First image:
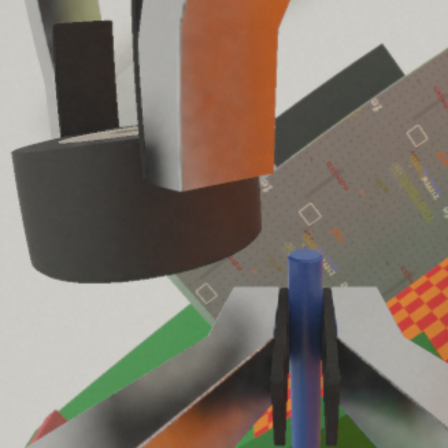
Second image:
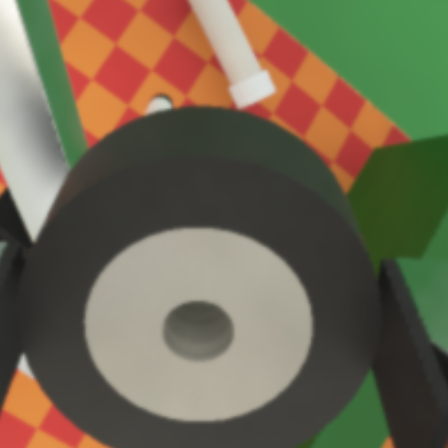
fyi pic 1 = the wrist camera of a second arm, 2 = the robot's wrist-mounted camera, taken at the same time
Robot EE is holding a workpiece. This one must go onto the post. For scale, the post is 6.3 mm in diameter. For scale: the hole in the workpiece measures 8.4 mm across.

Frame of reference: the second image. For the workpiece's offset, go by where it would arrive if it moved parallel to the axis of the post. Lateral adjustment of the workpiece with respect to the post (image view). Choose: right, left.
Left
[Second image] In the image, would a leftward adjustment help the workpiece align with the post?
Yes
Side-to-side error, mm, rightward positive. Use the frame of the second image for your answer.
14.6 mm
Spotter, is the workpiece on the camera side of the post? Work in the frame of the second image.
Yes
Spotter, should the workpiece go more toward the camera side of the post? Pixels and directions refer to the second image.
No
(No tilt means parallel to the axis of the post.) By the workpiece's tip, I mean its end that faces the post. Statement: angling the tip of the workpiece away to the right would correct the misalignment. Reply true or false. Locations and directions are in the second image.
true
